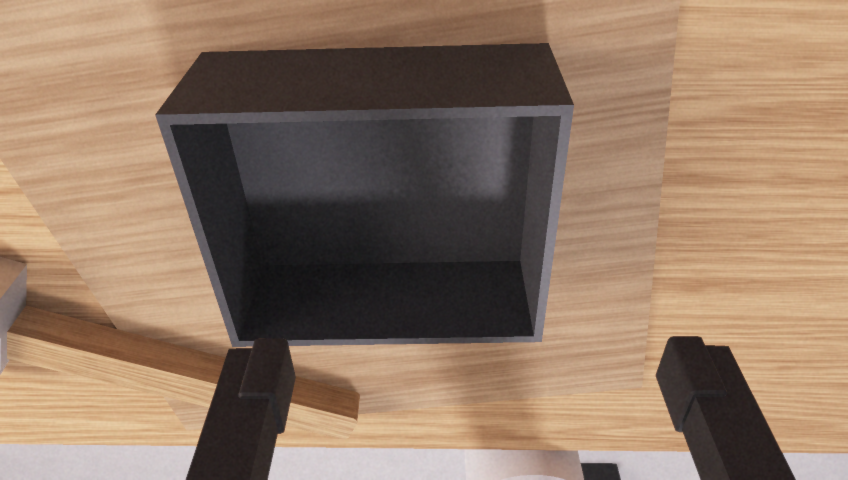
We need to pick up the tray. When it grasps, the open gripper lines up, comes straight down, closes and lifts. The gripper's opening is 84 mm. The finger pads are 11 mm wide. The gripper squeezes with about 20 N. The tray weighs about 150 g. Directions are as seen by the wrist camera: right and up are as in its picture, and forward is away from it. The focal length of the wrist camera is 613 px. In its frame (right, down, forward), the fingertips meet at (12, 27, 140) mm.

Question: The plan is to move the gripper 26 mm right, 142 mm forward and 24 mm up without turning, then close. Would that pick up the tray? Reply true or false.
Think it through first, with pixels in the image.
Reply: Open fingertips: (414, 247) and (597, 246)
Their height above the table: 32 mm
Way in: clear.
The fingers overlap it by 24 mm from their tips.
Width at the pads: 3 mm
Once gripped, the pads press on it head-on.
Weight: about 150 g
Center of mass: (381, 194), 75 mm horizontally from the middle of where it's gripped
The pads can hold that.
Answer: true

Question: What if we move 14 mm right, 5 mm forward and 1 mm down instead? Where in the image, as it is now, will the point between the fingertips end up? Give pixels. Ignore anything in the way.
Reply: (532, 356)

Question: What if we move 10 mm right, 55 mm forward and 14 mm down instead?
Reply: (492, 368)

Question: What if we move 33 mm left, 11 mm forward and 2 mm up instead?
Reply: (338, 341)

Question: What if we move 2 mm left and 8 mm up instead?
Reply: (465, 321)
